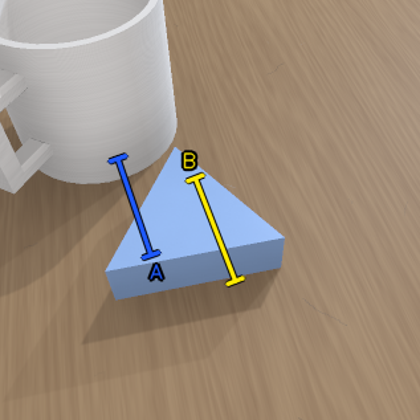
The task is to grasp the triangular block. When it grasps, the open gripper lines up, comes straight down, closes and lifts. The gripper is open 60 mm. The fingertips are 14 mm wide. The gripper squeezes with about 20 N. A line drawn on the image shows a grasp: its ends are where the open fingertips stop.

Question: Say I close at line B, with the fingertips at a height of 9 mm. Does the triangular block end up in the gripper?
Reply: No
